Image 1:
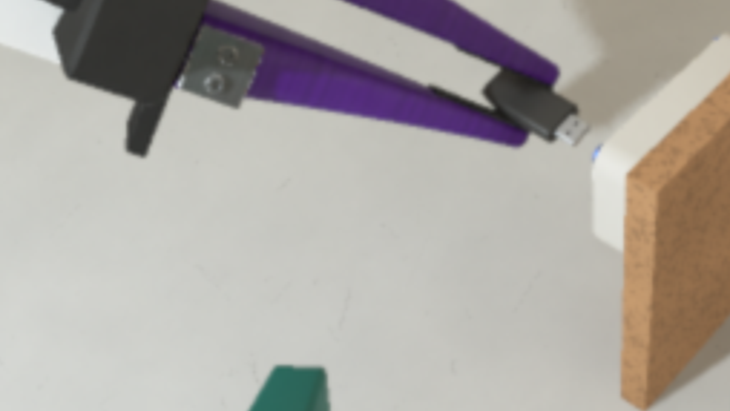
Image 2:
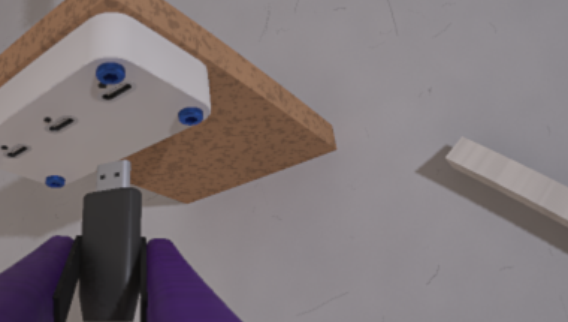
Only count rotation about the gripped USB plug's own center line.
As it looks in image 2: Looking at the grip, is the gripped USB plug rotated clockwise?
No

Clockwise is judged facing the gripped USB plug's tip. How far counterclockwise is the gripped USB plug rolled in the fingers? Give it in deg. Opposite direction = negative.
-29

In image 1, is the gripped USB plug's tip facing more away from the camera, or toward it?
Toward

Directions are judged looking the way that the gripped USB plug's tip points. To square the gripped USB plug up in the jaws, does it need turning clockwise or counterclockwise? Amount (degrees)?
Clockwise, 29°

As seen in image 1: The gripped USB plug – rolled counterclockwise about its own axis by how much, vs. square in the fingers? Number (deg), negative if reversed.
-29
